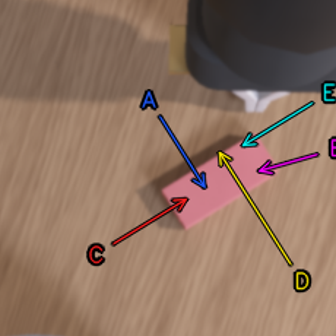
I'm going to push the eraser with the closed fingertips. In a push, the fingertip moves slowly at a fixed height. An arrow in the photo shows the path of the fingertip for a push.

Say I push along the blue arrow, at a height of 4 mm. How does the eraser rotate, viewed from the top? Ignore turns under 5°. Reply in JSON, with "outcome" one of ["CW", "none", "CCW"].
{"outcome": "CCW"}
